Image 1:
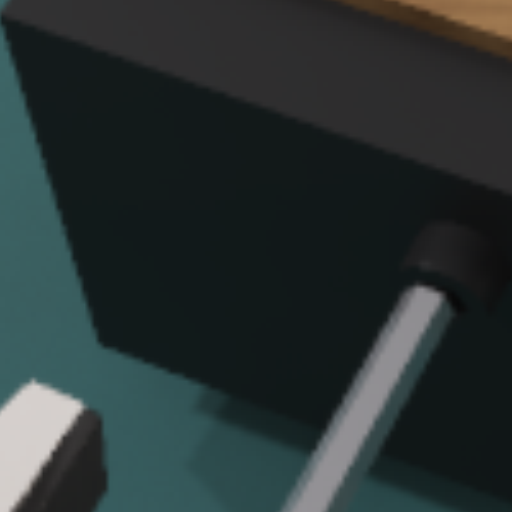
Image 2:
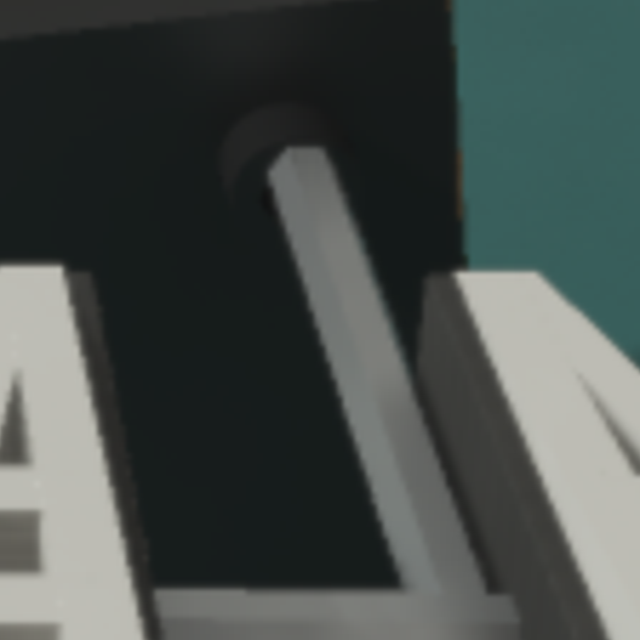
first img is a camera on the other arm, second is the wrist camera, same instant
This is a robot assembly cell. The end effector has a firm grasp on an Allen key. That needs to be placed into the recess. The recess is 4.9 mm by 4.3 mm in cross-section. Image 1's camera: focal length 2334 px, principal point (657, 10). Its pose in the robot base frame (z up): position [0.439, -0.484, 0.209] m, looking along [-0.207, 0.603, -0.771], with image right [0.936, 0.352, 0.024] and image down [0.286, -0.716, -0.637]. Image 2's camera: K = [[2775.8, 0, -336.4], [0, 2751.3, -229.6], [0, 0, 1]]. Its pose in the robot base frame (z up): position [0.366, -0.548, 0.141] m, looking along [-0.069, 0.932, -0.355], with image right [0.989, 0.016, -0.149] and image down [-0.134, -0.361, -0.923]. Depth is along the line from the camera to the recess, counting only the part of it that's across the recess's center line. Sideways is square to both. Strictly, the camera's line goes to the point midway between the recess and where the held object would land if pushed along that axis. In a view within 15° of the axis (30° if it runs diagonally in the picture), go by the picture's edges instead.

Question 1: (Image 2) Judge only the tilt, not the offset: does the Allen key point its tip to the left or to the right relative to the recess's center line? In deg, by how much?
0°

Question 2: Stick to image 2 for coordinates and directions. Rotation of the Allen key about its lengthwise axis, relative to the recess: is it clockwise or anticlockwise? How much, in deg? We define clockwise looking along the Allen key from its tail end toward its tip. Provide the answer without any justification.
Clockwise, 8°

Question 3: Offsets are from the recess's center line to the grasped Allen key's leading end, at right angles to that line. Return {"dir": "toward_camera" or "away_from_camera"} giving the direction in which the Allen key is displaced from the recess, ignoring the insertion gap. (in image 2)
{"dir": "toward_camera"}

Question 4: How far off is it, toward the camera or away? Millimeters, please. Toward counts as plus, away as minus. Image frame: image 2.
+2.8 mm
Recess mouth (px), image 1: (441, 300)
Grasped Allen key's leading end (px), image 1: (430, 299)
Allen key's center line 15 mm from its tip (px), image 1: (344, 455)
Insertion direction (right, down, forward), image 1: [0.37, -0.71, 0.60]
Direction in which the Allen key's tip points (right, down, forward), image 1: [0.37, -0.71, 0.60]
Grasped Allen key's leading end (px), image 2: (301, 171)
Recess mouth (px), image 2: (297, 196)
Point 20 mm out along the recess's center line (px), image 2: (359, 376)
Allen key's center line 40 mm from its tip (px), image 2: (445, 580)
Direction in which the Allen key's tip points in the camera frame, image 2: [0.04, -0.36, 0.93]
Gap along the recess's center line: 1.8 mm
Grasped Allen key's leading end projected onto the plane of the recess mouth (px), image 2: (296, 157)
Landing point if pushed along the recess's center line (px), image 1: (440, 281)
